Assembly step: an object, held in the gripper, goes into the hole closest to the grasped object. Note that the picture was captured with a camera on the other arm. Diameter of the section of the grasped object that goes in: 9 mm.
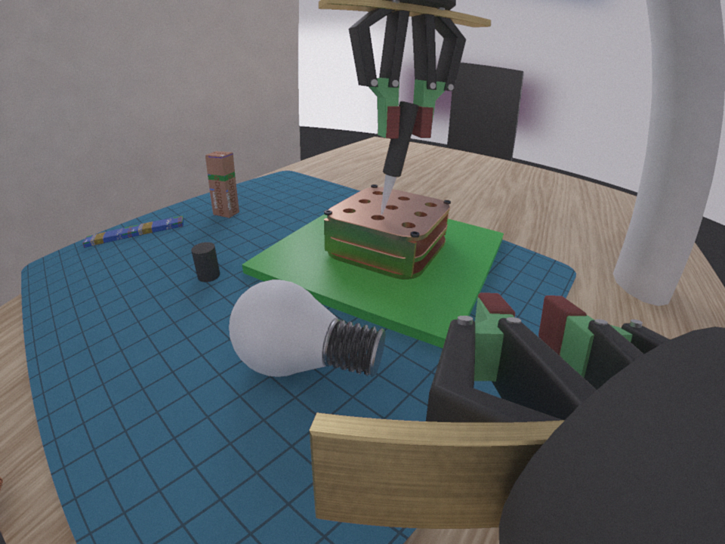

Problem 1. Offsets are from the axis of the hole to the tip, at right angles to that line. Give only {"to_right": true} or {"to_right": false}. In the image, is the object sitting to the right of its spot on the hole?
{"to_right": true}

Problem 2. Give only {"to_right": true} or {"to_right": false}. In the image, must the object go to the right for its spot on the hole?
{"to_right": false}

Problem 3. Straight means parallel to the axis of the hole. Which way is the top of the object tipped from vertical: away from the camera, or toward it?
away

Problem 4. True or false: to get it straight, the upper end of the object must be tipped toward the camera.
True

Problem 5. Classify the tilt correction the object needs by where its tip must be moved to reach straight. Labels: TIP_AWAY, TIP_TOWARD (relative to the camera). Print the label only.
TIP_AWAY

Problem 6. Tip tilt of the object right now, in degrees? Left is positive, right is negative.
+11°
